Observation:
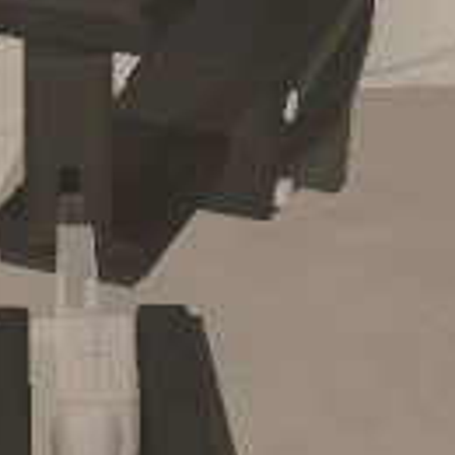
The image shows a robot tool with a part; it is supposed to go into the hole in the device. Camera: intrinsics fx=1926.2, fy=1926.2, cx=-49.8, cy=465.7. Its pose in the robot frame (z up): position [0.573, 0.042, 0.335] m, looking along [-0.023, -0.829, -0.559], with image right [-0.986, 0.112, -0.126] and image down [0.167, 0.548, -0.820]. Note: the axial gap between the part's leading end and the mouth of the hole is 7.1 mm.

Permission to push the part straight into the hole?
Yes. It's lined up and straight, so slide it straight in.

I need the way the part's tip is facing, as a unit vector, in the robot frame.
[-0.14, -0.99, -0.01]

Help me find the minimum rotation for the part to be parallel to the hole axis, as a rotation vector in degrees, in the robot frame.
[0, 0, 0]

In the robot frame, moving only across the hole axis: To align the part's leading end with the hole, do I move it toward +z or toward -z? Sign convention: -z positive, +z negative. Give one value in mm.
0.0

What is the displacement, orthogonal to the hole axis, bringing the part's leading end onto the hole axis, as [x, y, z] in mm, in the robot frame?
[0.0, 0.0, 0.0]

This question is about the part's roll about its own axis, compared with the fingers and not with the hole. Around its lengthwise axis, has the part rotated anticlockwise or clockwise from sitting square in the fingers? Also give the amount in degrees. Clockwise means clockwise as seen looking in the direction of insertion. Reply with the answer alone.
0°
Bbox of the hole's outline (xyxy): [59, 167, 80, 215]
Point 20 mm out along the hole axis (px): (74, 265)
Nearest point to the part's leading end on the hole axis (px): (71, 216)
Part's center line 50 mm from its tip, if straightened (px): (84, 437)
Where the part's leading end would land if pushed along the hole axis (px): (70, 191)
